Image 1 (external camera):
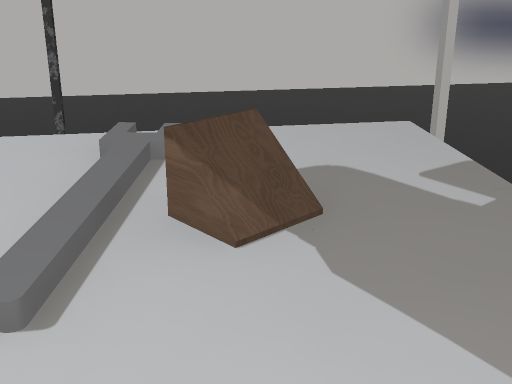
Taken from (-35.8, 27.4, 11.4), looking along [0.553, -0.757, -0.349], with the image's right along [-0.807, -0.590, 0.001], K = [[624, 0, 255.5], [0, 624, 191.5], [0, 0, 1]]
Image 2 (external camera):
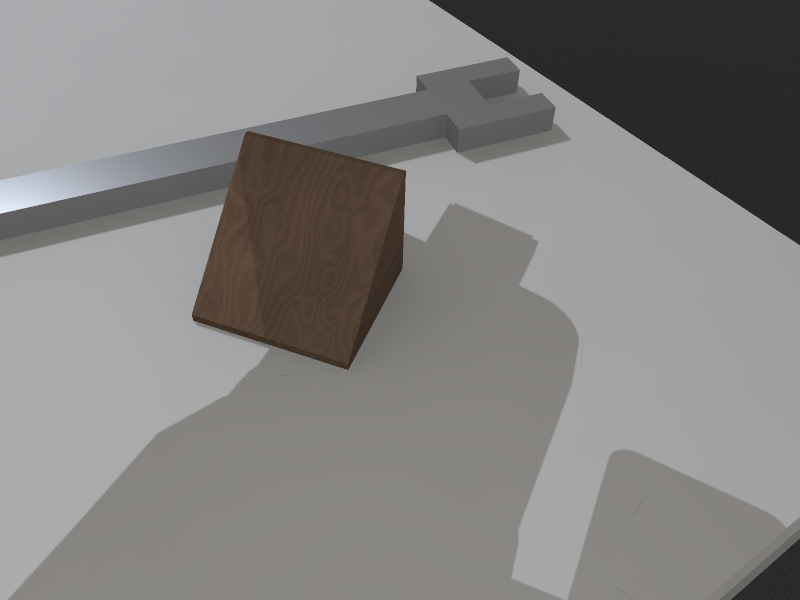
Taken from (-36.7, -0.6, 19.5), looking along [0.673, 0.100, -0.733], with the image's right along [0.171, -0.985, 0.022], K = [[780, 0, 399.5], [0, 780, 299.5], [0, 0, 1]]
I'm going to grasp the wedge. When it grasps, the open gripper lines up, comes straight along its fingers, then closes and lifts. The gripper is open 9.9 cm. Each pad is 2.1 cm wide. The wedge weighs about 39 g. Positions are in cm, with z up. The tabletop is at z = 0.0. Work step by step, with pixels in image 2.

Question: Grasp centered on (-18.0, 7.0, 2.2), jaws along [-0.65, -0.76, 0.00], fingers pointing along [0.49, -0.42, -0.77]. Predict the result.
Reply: Open fingertips: (185, 146) and (350, 302)
Their height above the table: 2.2 cm
Way in: clear.
The fingers overlap it by 1.1 cm from their tips.
They meet a corner or a slope.
That's too steep for friction to hold.
Answer: It slips out as the fingers close.
